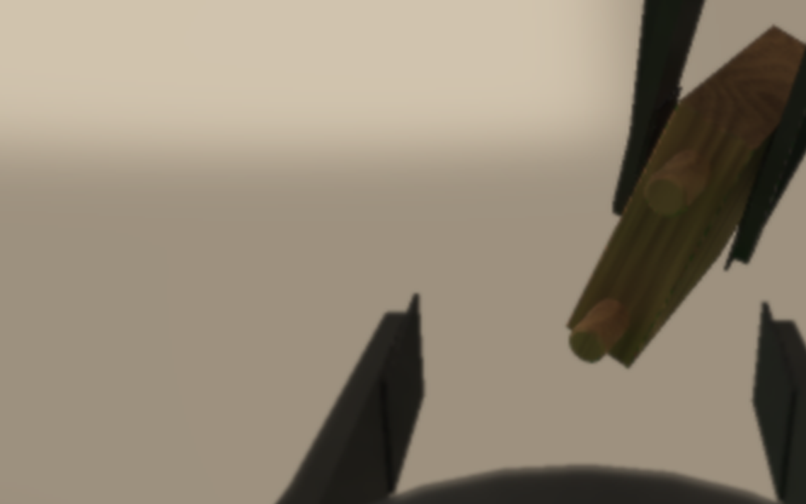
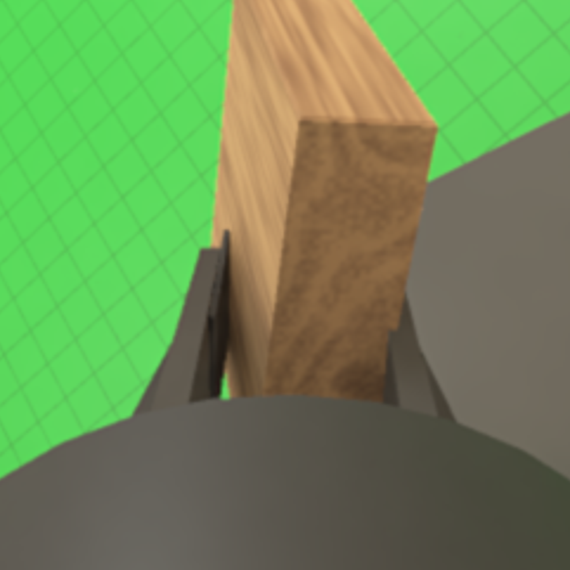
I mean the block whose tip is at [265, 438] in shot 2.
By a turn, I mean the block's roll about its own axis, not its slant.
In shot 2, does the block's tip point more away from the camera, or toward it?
away

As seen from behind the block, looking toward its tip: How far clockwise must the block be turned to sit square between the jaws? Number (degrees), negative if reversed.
10.5

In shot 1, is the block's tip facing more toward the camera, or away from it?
toward
